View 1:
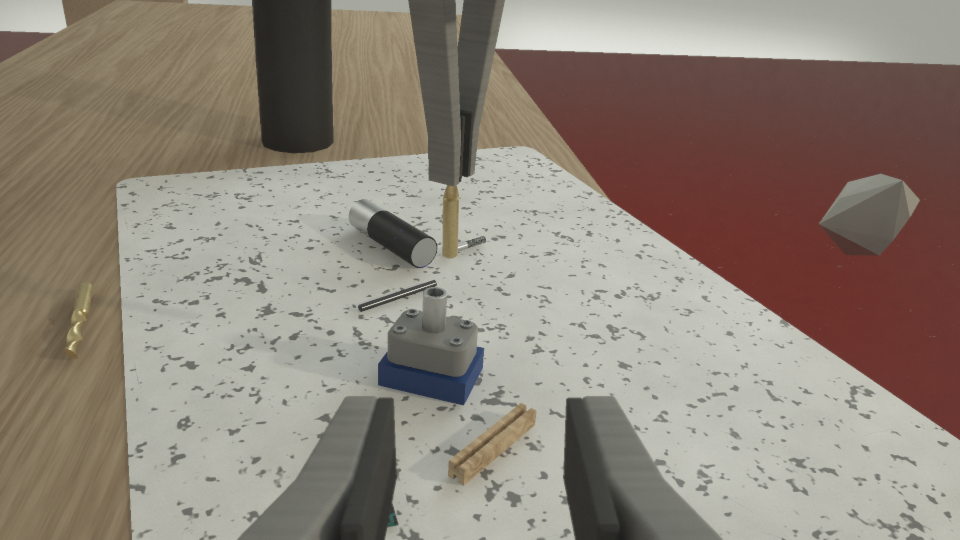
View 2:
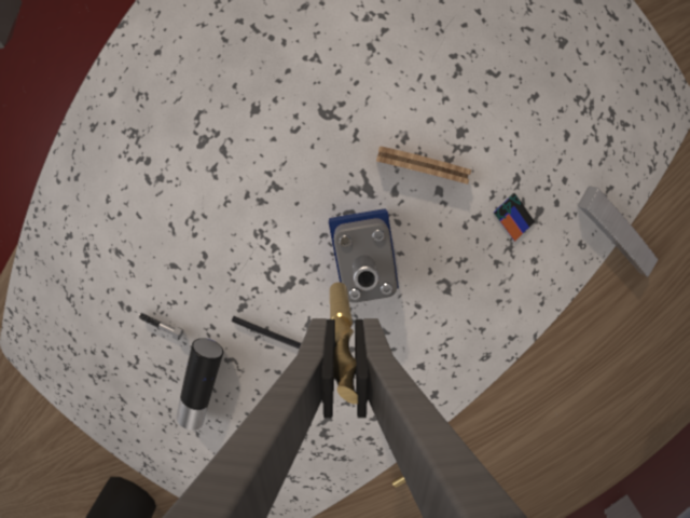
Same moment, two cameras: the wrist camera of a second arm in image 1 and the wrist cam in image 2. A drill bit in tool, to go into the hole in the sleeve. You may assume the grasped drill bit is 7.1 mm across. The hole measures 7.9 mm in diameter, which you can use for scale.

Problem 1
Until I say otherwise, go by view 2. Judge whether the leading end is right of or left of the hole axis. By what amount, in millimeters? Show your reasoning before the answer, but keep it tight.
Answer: Leading end at (338, 289), hole at (366, 279)
Gap along the axis ≈ 13.9 mm
Pushed straight in, it lands at (338, 278)
Its miss has a component of 27.4 px left
Scale that way ≈ 2.31 px/mm
Offset = 27.4 / 2.31 = 11.9 mm
Final answer: left, 11.9 mm

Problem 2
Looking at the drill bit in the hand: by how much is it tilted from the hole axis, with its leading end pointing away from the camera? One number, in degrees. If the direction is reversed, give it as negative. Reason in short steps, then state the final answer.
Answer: If it were straight, the drill bit would be seen about 22° from end-on
It's seen about 22° from end-on
Its rear end leans 22 - 22 = 0°
Final answer: 0

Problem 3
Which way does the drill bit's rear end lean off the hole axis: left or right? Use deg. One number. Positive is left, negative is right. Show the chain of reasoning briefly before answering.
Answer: Leading end at (338, 289)
50 mm back along its center line: (344, 358)
If it were straight, that would be at (334, 358)
The difference has a component of 9.9 px right
At about 3.75 px/mm, that's 9.9 / 3.75 = 2.6 mm
Its rear end leans asin(2.6 / 50) = 3° that way, so its leading end points left
Final answer: -3

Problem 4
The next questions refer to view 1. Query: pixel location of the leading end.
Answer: (449, 255)

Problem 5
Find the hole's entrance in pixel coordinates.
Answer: (435, 292)

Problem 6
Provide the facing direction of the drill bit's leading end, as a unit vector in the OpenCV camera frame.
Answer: [-0.04, 0.86, 0.51]

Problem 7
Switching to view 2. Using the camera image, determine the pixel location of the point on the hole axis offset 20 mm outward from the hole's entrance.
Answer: (369, 296)

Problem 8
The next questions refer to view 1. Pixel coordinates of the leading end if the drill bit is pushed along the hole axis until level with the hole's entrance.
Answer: (448, 282)
